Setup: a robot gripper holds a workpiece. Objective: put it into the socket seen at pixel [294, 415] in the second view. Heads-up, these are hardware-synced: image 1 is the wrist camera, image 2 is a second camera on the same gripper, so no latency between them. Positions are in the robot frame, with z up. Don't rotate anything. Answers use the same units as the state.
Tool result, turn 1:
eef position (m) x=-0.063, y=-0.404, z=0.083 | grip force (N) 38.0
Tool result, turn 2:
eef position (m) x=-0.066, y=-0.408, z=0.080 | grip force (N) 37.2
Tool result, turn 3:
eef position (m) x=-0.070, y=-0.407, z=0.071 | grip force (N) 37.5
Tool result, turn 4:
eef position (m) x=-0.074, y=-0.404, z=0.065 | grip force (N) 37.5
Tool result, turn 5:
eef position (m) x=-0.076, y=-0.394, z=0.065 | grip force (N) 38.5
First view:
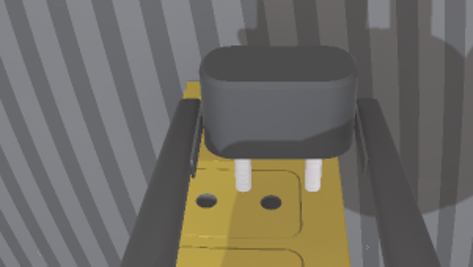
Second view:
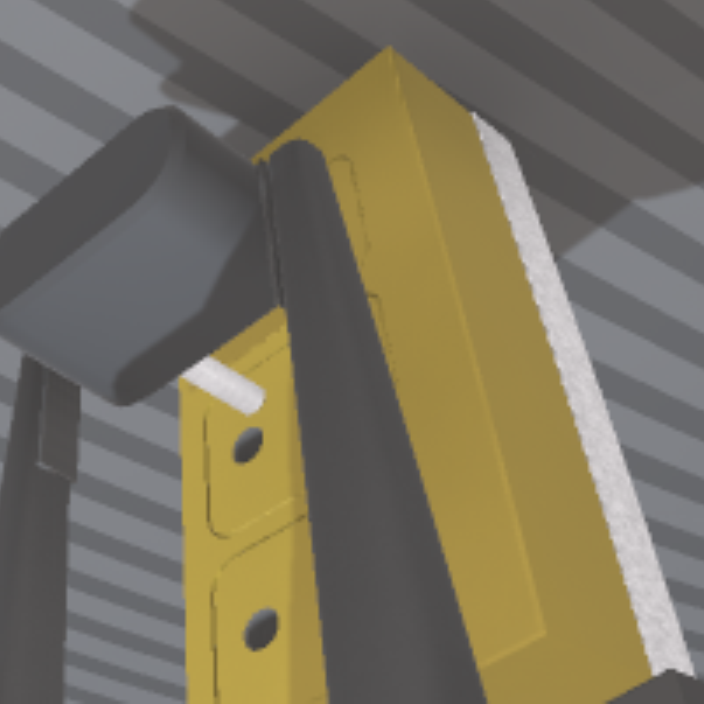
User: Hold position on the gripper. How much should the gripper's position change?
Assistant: x=0.000, y=0.000, z=0.000
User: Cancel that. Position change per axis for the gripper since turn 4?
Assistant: x=-0.002, y=0.010, z=0.000
